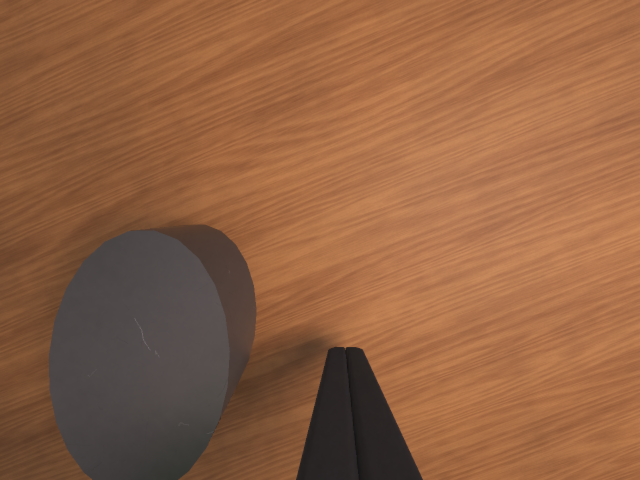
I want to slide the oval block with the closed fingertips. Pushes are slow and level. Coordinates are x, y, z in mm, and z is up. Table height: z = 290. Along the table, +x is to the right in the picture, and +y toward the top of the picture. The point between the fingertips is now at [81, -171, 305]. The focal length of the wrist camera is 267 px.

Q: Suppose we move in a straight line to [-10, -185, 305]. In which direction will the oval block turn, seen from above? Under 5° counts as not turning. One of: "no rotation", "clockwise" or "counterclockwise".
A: clockwise

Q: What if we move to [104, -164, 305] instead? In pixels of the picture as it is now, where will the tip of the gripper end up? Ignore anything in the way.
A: [396, 337]

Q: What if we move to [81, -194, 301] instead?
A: [343, 396]

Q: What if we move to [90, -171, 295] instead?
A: [360, 342]

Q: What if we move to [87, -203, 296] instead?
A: [353, 404]
